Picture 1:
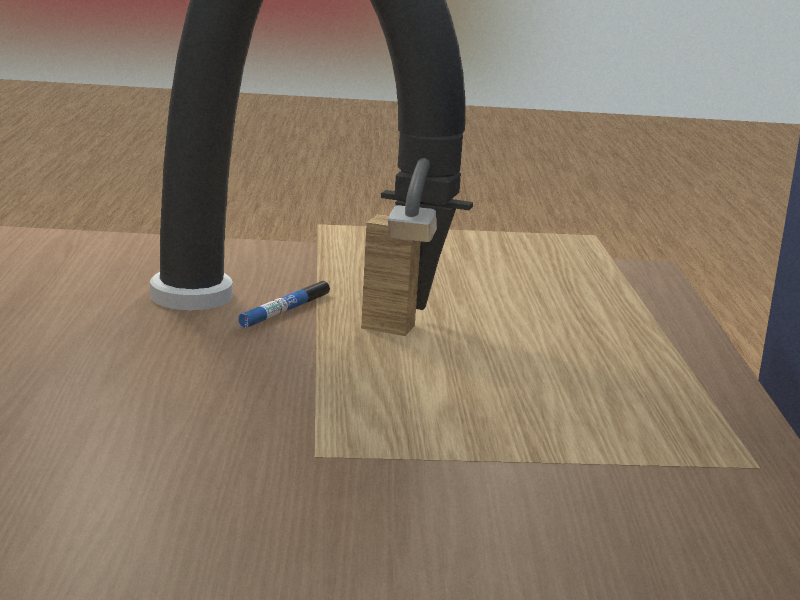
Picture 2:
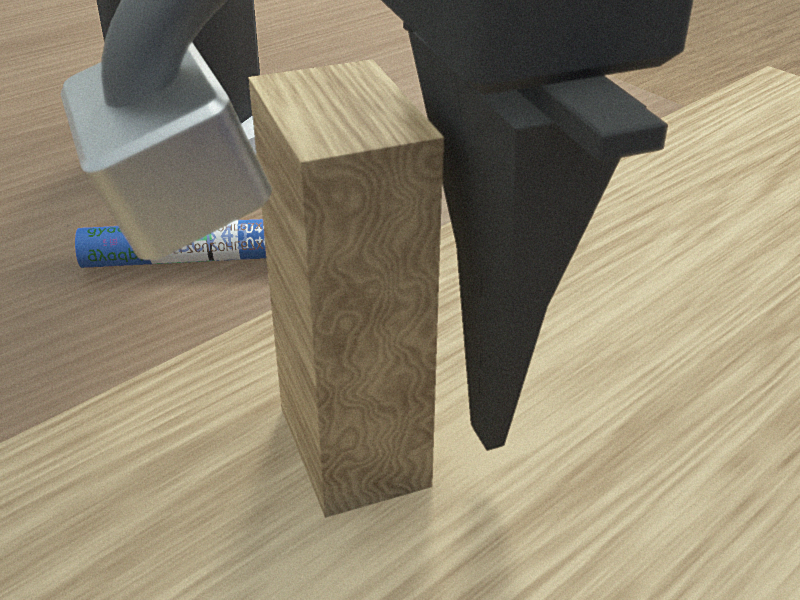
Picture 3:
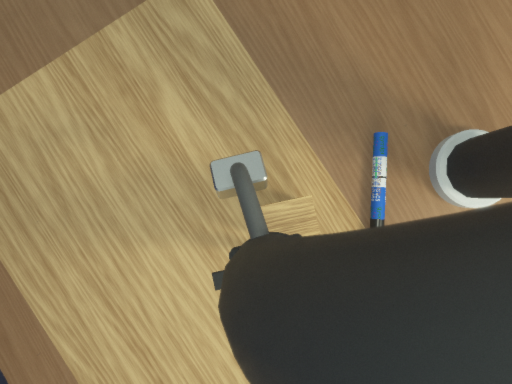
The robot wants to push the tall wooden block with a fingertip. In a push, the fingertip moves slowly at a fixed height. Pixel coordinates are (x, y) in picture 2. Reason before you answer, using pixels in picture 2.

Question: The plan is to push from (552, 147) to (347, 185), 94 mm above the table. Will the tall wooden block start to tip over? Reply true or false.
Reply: Center of mass: (347, 298)
The push is 94 mm up, and the edge of the base is 17 mm past the center of mass.
Tipping takes table friction over about 0.2, and most tables have more.
Answer: true
